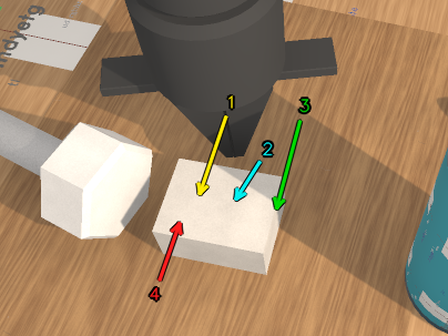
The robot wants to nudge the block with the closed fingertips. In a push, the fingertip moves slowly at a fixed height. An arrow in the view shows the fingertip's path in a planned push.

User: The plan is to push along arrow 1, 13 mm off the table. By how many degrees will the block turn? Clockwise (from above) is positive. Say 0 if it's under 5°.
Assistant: -21
